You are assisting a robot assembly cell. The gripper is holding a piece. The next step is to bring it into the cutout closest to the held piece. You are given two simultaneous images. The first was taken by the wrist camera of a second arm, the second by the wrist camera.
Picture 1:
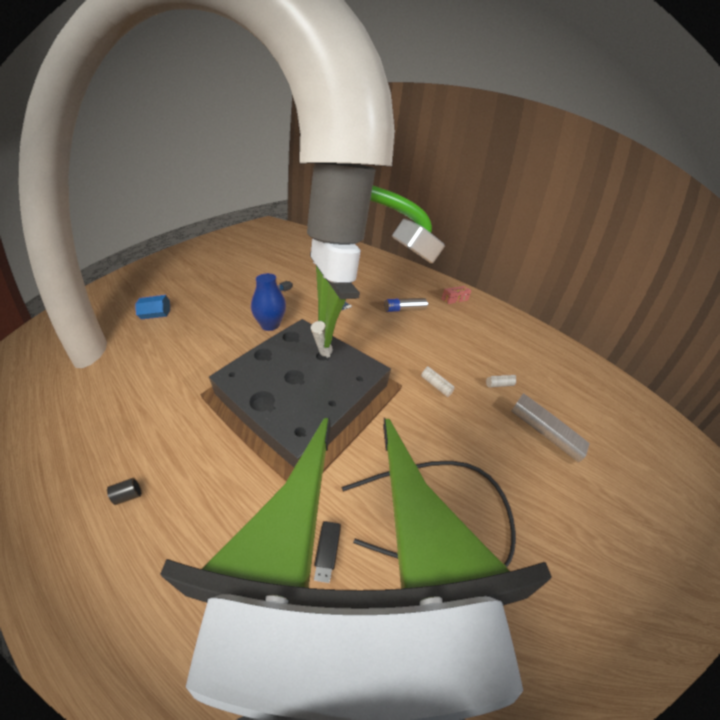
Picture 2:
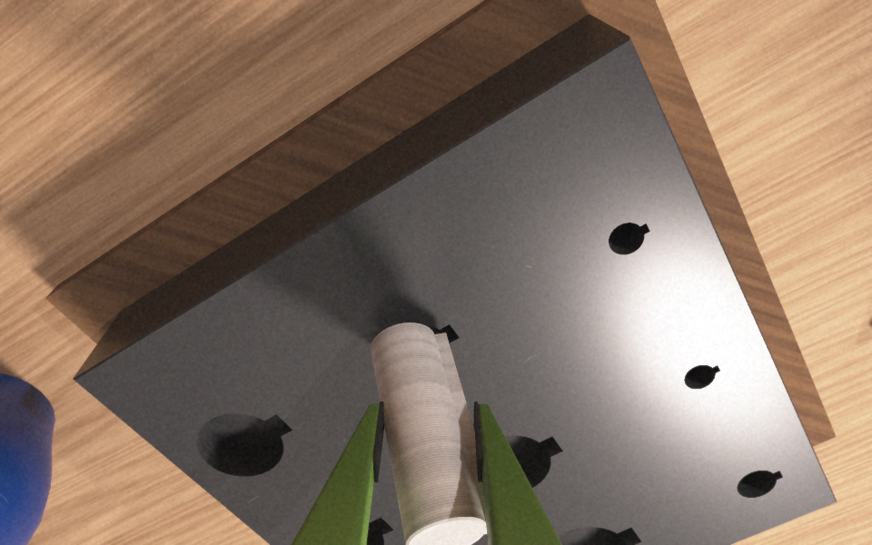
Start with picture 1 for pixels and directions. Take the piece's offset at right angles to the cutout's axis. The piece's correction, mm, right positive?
-4 mm
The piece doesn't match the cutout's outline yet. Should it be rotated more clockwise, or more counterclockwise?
It should be rotated more counterclockwise.
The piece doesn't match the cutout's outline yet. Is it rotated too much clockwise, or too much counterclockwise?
It's rotated too much clockwise.
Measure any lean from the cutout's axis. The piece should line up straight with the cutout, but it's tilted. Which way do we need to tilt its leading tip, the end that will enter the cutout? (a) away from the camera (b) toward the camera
b
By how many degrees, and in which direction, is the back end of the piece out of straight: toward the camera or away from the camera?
14°, toward the camera
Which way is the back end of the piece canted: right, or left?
It's canted left.
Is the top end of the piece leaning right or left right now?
Left
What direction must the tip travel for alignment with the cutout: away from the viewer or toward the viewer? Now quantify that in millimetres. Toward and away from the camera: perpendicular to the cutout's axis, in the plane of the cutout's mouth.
4 mm toward
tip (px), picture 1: (326, 350)
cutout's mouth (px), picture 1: (322, 356)
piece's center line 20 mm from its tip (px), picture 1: (322, 340)
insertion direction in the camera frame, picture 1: [-0.10, 0.74, 0.67]
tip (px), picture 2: (402, 343)
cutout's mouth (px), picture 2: (417, 350)
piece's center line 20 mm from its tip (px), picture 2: (421, 423)
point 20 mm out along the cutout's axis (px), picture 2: (419, 412)
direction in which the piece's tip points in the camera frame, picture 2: [-0.21, -0.70, 0.68]
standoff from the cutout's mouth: 4 mm
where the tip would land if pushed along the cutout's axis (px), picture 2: (402, 332)
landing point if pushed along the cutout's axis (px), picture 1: (326, 353)
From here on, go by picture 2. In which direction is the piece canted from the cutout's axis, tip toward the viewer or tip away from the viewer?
toward
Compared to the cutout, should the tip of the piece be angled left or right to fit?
Right.
